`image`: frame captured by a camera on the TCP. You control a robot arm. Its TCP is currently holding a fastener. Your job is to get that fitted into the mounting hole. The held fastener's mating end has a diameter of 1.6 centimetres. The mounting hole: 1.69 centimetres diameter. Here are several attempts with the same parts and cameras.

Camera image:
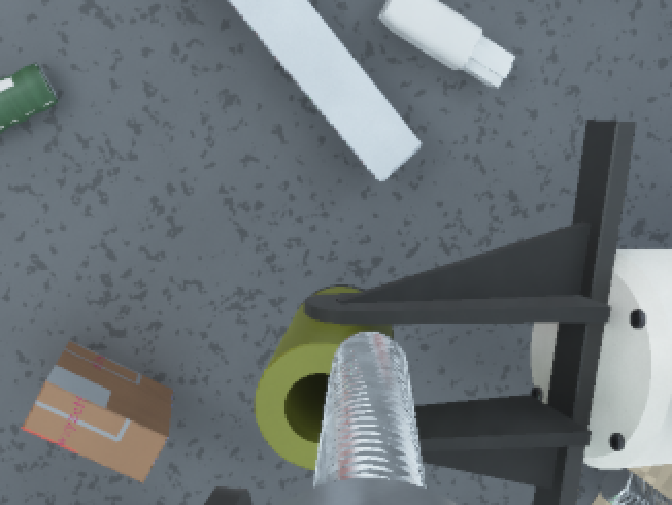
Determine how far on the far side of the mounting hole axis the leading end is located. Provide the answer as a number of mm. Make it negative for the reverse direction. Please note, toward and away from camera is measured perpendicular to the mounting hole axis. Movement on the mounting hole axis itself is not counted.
-14.9
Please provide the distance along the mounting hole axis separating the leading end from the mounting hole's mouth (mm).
9.0 mm

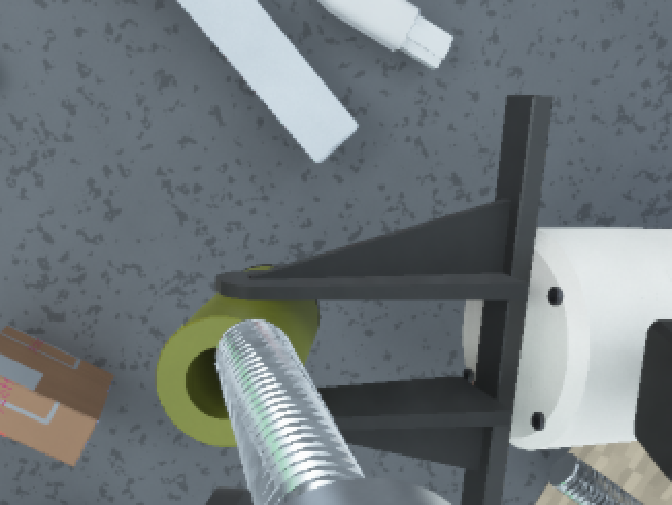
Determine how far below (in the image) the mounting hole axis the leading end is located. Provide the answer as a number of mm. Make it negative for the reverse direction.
-9.7
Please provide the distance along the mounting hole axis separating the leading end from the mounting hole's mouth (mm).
9.1 mm

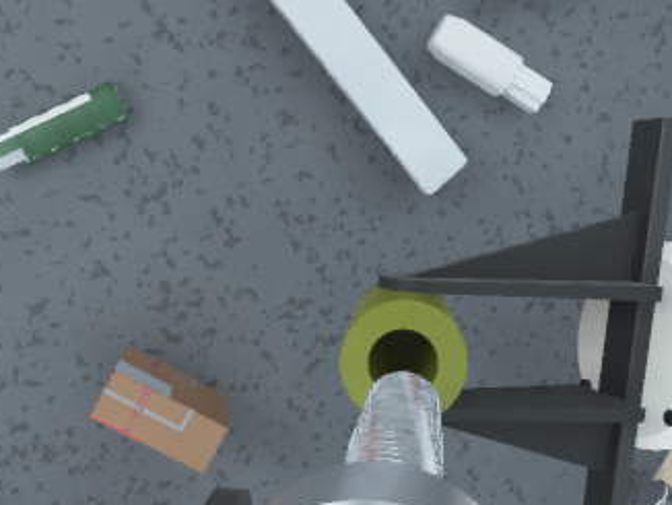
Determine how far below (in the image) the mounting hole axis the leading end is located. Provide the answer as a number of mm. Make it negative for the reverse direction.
4.4
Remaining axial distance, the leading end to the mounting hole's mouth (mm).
Hard to tell from nearly end-on: roughly 13 to 34 mm. A side view would help.

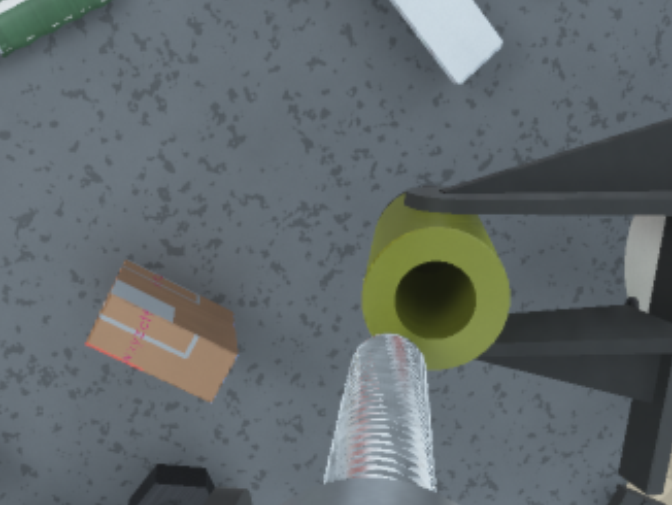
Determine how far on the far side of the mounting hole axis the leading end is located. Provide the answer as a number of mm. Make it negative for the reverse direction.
13.1
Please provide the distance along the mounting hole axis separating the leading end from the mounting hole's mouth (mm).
4.7 mm

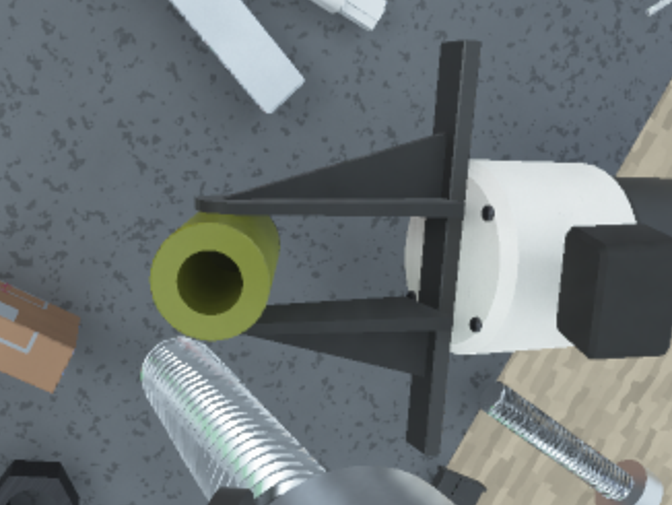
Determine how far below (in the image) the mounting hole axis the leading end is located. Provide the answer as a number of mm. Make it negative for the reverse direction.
9.5
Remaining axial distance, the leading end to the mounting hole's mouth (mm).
Hard to tell from nearly end-on: roughly 34 to 56 mm. A side view would help.

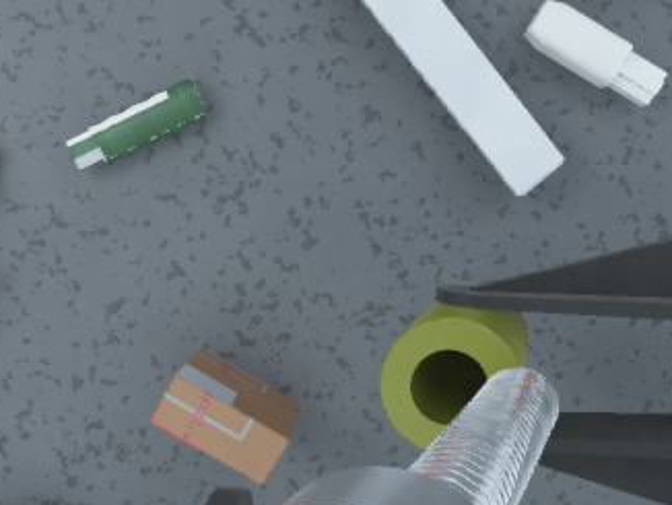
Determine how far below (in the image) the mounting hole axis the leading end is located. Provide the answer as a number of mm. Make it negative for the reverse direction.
0.7
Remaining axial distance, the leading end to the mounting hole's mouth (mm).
Hard to tell from nearly end-on: roughly 0 to 16 mm. A side view would help.

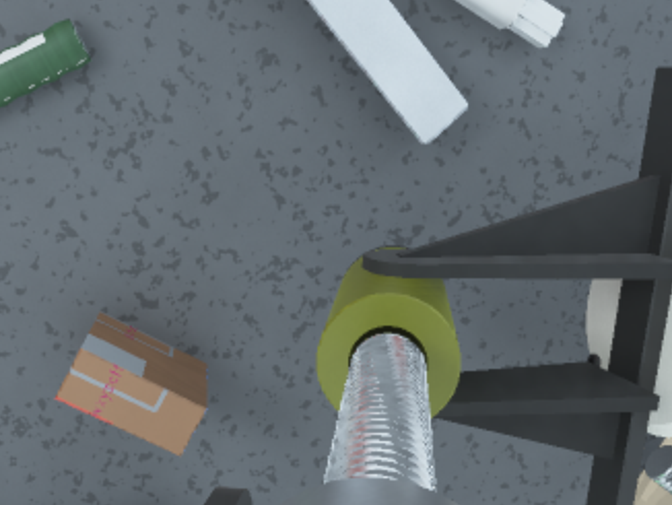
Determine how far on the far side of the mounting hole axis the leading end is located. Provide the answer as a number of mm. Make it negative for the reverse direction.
0.0
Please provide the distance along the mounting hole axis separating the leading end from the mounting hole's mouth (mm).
2.8 mm

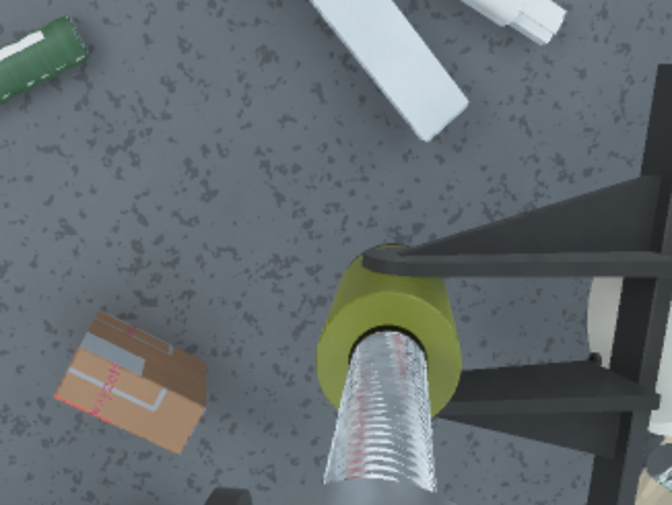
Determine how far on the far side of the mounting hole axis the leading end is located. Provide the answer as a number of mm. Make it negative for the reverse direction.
0.0
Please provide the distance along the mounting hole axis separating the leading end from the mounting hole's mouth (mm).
1.8 mm
